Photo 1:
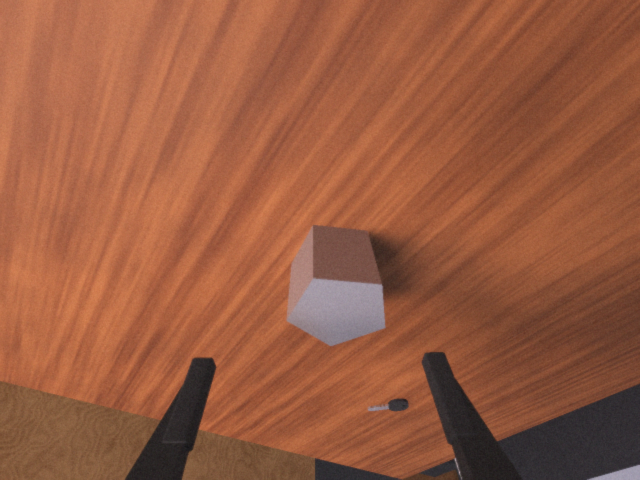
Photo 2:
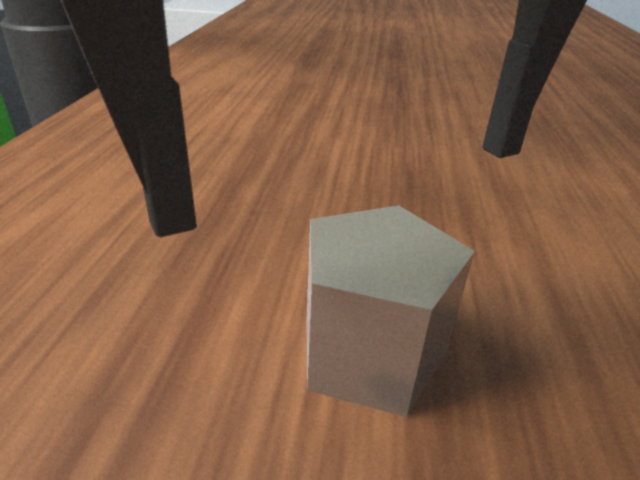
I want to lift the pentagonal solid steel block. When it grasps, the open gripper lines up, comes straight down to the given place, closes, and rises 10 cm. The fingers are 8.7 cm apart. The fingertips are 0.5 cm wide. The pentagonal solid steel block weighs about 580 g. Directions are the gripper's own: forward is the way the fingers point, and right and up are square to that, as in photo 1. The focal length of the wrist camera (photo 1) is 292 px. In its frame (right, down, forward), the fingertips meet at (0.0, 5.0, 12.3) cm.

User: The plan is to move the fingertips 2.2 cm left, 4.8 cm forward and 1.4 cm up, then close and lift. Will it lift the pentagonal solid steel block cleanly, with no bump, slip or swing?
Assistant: No
